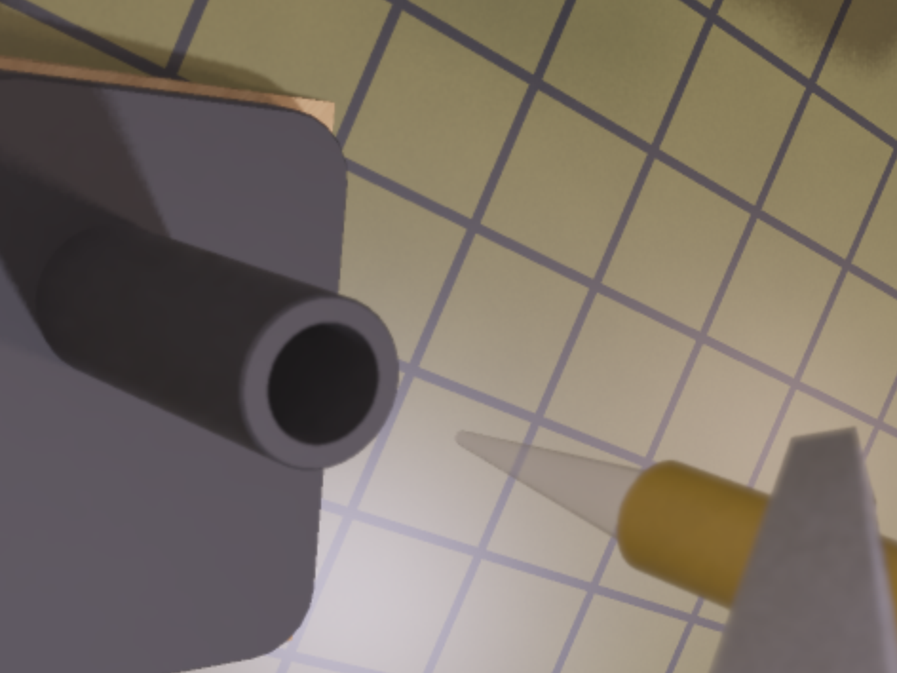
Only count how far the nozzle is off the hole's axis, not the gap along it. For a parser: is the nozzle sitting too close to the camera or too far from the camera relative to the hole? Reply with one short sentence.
It is too close to the camera.
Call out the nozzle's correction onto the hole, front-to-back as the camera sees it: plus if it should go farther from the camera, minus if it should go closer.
+1.5 mm
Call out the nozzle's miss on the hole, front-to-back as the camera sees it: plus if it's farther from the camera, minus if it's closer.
-1.5 mm
